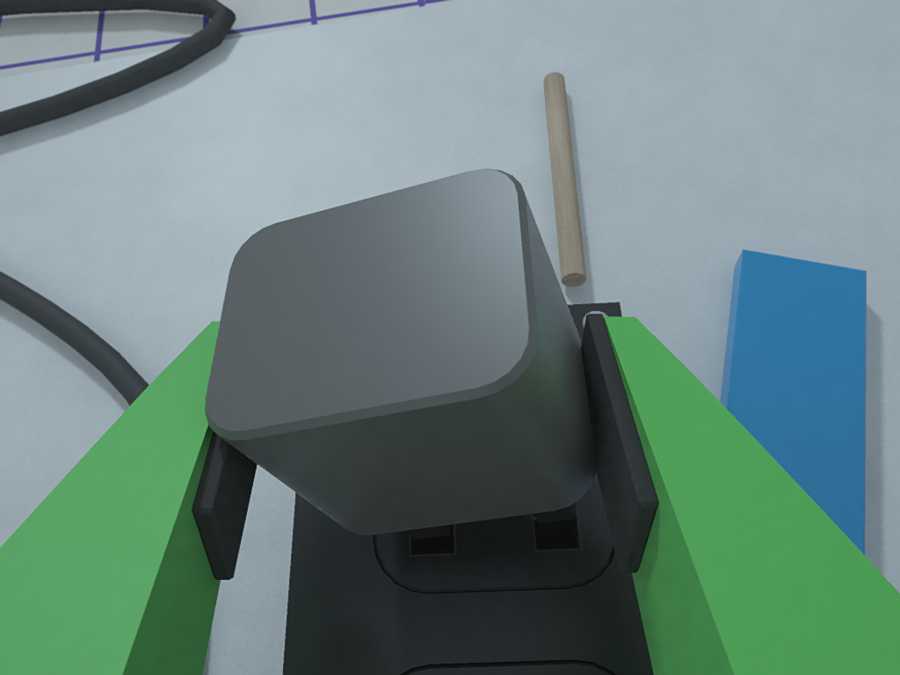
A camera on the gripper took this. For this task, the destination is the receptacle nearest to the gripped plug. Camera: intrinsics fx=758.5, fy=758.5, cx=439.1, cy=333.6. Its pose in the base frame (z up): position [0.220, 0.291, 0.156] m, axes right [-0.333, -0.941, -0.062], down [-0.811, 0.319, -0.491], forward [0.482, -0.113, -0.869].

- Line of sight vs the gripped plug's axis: 28 degrees

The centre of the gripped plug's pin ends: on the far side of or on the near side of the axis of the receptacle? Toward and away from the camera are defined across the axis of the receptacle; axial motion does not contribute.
Far side

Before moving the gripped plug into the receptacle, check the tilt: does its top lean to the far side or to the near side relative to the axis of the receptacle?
Far side

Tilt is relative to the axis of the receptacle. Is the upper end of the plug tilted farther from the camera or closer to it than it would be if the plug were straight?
farther
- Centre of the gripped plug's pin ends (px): x=491, y=467
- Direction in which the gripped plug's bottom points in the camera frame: [0.34, 0.52, 0.78]

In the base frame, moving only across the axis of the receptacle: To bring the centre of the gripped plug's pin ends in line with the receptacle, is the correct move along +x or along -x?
-x

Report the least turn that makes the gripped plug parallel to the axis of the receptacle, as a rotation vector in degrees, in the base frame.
[14, -9, 0]
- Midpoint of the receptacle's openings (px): x=491, y=483
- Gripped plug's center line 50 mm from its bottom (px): x=377, y=314

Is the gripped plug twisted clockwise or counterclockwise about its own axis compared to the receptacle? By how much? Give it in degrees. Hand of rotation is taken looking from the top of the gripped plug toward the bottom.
0 degrees

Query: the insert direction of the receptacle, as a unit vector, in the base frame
[0.00, 0.00, -1.00]
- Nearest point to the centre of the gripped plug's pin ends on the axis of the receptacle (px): x=491, y=474
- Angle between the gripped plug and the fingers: 75 degrees
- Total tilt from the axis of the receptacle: 17 degrees
